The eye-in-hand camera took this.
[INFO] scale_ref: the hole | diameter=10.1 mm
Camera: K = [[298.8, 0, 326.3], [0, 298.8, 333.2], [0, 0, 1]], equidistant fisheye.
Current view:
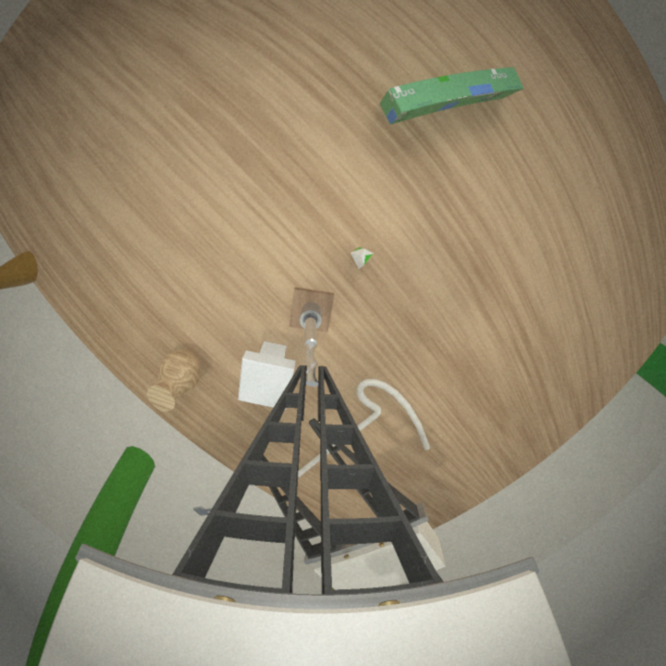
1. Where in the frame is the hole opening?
(310, 320)
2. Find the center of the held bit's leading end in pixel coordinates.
(310, 322)
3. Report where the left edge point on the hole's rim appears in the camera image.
(303, 320)
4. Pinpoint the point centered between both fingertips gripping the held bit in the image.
(312, 369)
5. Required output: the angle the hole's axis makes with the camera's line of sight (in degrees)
21°
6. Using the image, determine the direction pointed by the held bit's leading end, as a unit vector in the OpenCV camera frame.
[-0.06, -0.50, 0.86]
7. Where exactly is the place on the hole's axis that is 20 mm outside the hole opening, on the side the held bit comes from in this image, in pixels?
(309, 331)
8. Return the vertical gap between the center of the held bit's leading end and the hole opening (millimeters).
7.1 mm
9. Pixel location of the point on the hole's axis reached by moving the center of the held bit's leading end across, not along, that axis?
(310, 324)
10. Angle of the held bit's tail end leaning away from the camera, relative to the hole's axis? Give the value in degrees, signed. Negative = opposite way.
6
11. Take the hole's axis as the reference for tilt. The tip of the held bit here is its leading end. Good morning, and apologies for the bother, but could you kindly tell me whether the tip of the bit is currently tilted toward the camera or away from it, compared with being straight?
Toward
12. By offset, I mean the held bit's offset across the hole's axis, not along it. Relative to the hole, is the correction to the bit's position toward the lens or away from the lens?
Away from the lens
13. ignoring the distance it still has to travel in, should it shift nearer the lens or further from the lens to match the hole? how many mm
further from the lens, 1.5 mm
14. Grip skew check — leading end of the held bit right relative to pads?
no
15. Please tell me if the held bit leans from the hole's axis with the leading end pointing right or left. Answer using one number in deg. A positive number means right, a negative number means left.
-3
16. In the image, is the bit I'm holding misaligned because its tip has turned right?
No
